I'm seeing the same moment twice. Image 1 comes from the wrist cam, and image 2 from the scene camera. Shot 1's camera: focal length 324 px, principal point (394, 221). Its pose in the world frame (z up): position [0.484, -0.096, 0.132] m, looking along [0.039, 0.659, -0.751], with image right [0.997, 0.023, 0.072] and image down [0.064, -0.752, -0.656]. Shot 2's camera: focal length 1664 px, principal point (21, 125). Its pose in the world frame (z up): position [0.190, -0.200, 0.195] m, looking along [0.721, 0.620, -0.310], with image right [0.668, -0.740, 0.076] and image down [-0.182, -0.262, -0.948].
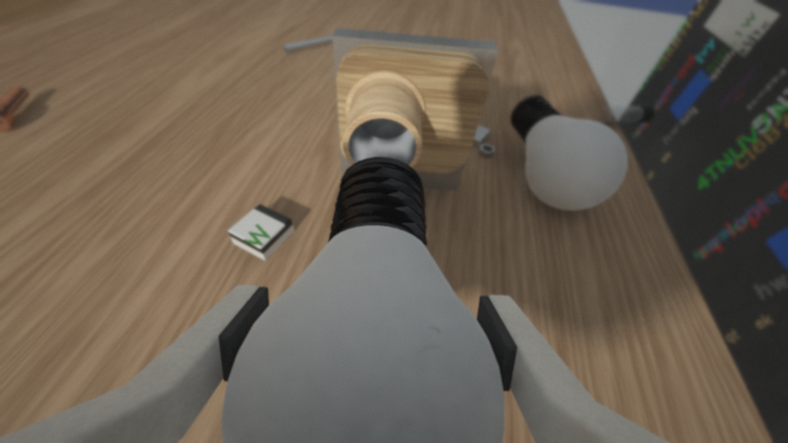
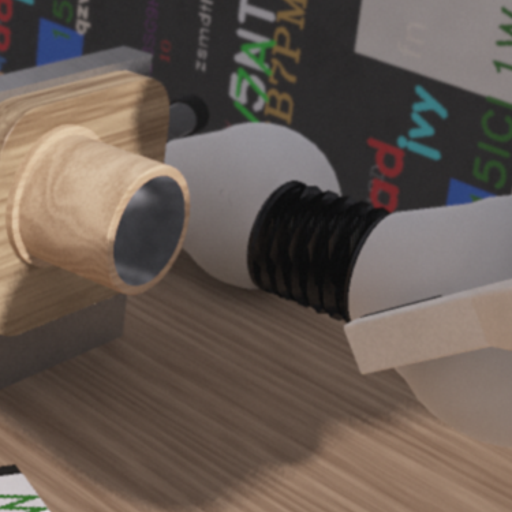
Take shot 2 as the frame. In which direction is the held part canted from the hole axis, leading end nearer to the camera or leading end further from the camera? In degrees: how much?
0.0 degrees
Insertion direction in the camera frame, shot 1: [0.02, -0.75, 0.66]
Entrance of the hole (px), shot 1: (382, 148)
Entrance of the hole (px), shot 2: (150, 230)
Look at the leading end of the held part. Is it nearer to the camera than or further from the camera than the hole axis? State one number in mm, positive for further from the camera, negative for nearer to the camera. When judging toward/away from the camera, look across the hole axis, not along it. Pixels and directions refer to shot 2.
-3.2
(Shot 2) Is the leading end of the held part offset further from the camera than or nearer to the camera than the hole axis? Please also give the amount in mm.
Nearer, 3.2 mm
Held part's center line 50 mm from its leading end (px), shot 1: (370, 356)
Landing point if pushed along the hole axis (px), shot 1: (386, 127)
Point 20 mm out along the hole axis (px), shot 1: (379, 182)
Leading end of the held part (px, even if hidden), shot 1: (382, 188)
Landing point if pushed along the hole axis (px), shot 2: (157, 190)
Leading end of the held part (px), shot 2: (277, 234)
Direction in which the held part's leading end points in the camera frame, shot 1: [0.02, -0.75, 0.66]
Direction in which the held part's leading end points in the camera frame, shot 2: [-0.74, -0.26, 0.62]
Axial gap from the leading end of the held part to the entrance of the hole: 33.3 mm
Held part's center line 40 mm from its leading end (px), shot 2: (443, 294)
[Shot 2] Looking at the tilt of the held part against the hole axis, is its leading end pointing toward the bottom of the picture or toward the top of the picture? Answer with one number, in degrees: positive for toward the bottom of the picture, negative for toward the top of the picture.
0.0
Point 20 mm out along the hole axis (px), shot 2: (220, 257)
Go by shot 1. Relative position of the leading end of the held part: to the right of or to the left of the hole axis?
Right
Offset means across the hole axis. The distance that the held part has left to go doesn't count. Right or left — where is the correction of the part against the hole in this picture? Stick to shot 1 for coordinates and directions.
Left
